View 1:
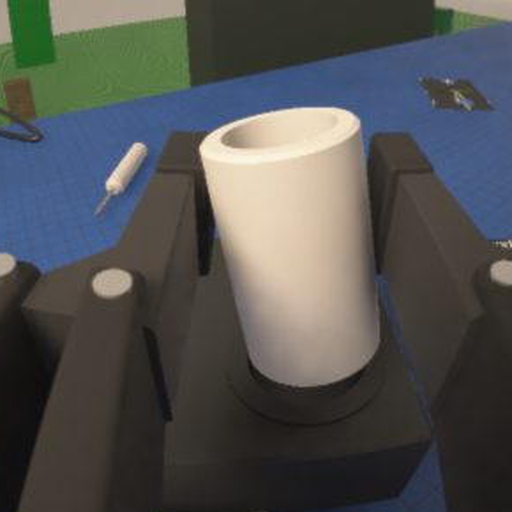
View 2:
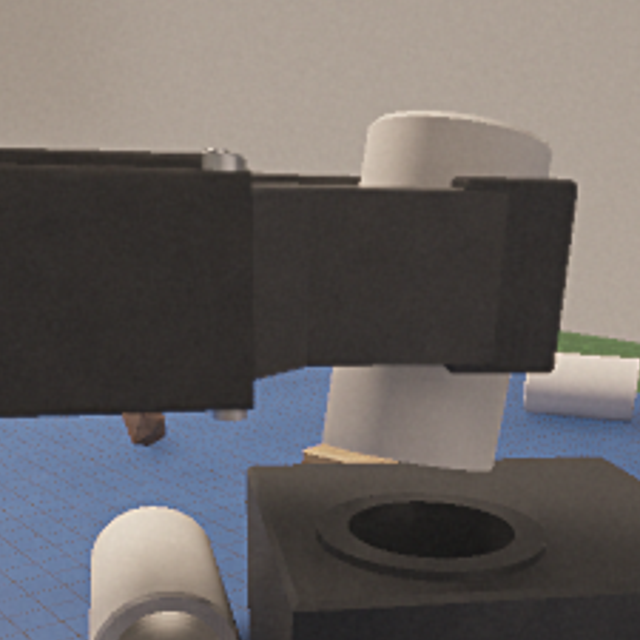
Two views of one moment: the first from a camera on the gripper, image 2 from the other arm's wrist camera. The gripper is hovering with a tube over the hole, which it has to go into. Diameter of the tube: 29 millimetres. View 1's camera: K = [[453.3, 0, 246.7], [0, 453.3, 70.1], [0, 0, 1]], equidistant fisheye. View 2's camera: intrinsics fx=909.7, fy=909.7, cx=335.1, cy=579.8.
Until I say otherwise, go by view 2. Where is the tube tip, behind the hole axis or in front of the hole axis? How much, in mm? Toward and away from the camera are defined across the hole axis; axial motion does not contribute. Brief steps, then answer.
View 2: lower end at (406, 454), hole at (430, 527)
View 1: lower end at (313, 339), hole at (306, 356)
Let g be the gap along the axis, d the offset away from view 2's camera, and s the offset to the right in view 2
s ≈ -4.9 mm
In view 2 it looks 12.0 mm out along the axis: 0.94 g + 0.34 d + 0.01 s = 12.0
In view 1 it looks 1.2 mm across the axis (right is positive): -1.0 d + 0.1 s = 1.2
Solving: g = 13.4 mm, d = -1.7 mm
Final answer: In front, 1.7 mm
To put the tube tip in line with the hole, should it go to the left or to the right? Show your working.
Lower end at (406, 454), hole at (430, 527)
Gap along the axis ≈ 13.4 mm
Pushed straight in, it lands at (402, 529)
Its miss has a component of 28.0 px to the left
Scale that way ≈ 5.73 px/mm
Offset = 28.0 / 5.73 = 4.9 mm
Final answer: Right
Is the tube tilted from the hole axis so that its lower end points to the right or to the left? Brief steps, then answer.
Lower end at (406, 454)
30 mm back along its center line: (438, 269)
If it were straight, that would be at (417, 267)
The difference has a component of 20.7 px to the right
At about 6.33 px/mm, that's 20.7 / 6.33 = 3.3 mm
Its top leans asin(3.3 / 30) = 6° that way, so its lower end points to the left
Final answer: Left
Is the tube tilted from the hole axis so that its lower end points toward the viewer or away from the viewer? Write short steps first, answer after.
If it were straight, the tube would be seen about 75° from end-on
It's seen about 85° from end-on
Its top leans 85 - 75 = 10° away from the viewer, so its lower end points toward the viewer
Final answer: Toward
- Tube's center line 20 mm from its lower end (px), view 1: (302, 268)
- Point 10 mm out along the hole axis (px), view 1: (308, 332)
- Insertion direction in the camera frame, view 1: [0.03, 0.96, 0.28]
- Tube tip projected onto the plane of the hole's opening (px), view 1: (310, 372)
